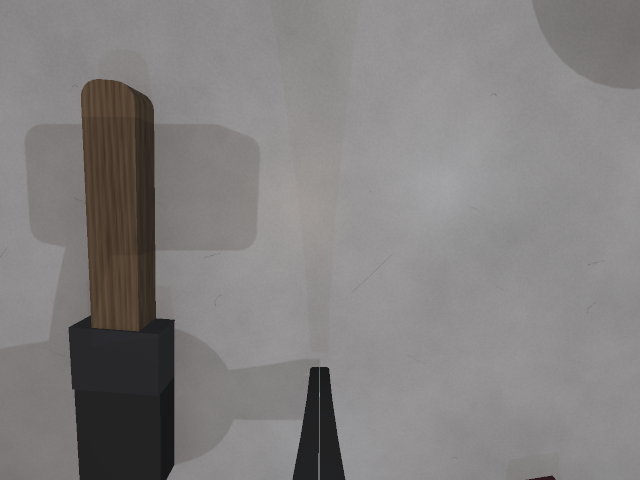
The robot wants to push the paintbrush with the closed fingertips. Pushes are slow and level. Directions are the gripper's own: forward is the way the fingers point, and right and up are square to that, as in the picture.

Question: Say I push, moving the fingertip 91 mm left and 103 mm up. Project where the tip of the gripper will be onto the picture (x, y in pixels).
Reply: [65, 104]

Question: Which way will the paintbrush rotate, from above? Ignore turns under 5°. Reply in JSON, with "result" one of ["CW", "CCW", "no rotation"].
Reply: {"result": "CCW"}

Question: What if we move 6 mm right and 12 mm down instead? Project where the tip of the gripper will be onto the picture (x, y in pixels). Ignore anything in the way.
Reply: [333, 398]

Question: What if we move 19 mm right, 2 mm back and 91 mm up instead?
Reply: [374, 139]
